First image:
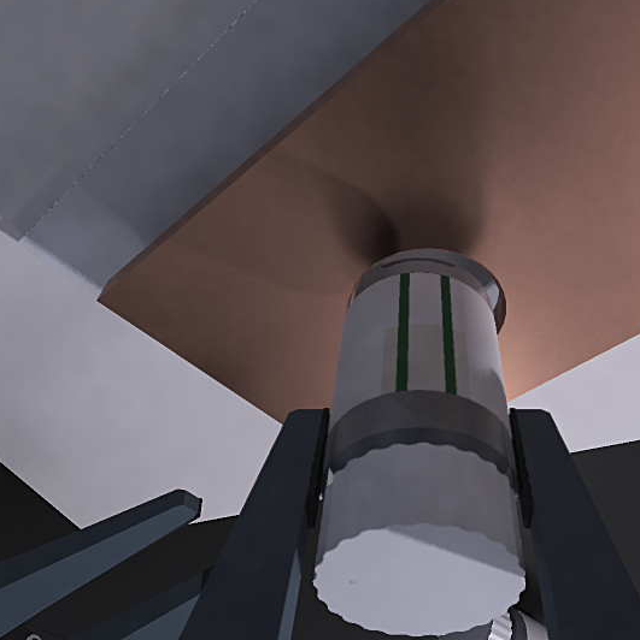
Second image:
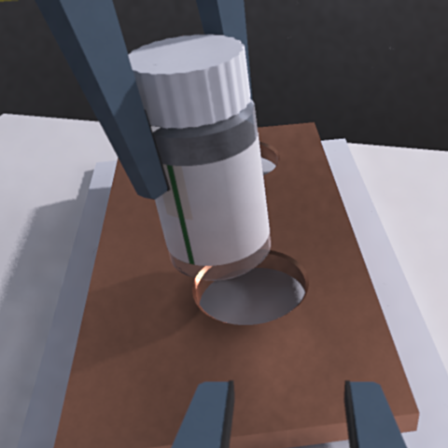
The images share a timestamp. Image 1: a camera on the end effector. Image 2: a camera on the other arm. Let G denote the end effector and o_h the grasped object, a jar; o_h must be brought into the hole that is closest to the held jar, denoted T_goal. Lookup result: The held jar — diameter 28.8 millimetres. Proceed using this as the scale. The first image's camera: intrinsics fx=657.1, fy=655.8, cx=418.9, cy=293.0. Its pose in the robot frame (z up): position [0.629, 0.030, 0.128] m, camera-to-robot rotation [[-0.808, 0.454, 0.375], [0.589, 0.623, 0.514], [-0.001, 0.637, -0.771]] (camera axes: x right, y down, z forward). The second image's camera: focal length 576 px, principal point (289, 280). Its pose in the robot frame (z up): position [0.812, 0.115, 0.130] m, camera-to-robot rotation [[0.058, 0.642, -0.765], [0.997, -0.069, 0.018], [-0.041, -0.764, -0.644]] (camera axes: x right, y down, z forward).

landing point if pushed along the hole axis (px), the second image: (225, 278)
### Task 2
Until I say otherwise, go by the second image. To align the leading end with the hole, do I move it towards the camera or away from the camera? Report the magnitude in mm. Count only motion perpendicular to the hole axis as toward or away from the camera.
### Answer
towards, 4.1 mm
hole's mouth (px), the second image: (250, 284)
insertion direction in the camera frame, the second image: [0.04, 0.76, 0.64]
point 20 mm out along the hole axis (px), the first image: (428, 380)
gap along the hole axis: 9.3 mm
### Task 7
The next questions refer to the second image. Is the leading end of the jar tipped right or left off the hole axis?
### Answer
right
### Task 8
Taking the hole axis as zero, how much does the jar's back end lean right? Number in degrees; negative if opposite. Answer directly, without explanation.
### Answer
-2
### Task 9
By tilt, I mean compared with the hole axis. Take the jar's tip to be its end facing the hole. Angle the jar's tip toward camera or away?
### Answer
away
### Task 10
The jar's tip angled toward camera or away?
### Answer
toward
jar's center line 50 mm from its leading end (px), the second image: (189, 81)
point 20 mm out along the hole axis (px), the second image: (244, 228)
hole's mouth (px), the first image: (427, 312)
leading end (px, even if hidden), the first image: (419, 312)
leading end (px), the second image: (221, 253)
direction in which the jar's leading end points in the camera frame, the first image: [0.00, -0.60, 0.80]
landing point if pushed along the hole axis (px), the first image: (419, 283)
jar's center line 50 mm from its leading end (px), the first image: (419, 540)
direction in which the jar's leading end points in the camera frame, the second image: [0.08, 0.78, 0.62]
